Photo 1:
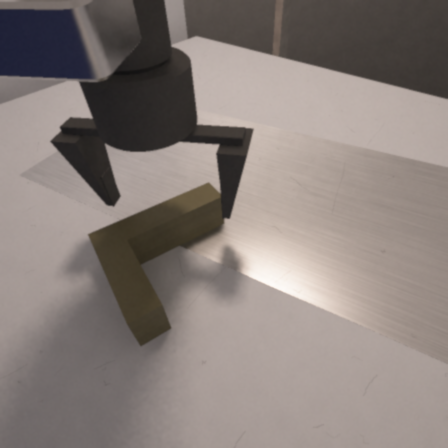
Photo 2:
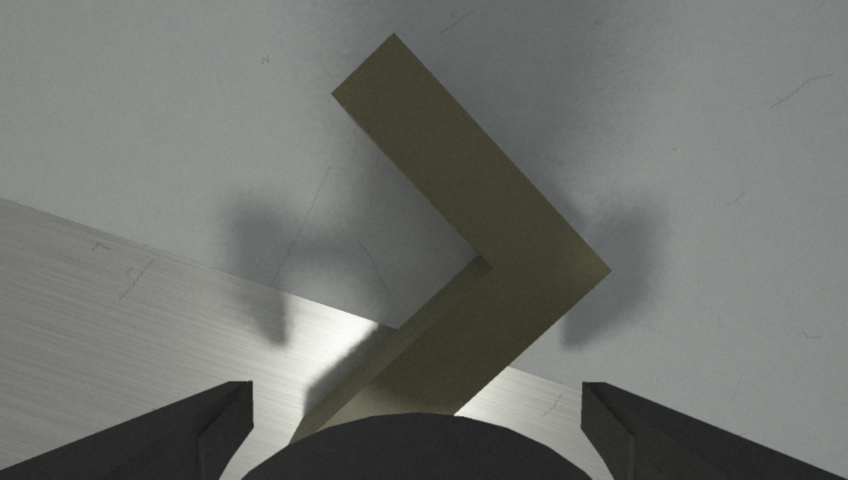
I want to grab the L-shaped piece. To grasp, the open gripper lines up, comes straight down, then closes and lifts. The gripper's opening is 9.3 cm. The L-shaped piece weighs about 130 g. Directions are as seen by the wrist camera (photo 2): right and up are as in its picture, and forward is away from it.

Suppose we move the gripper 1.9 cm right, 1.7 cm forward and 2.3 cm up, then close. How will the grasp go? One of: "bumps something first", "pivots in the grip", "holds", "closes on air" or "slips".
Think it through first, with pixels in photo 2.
Open fingertips: (331, 313) and (621, 315)
Their height above the table: 1.5 cm
Way in: clear.
The fingers overlap it by 1.8 cm from their tips.
Width at the pads: 4.5 cm
Once gripped, the pads press on it head-on.
Weight: about 130 g
Center of mass: (439, 282), 1.6 cm horizontally from the middle of where it's gripped
The pads can hold that.
Answer: holds
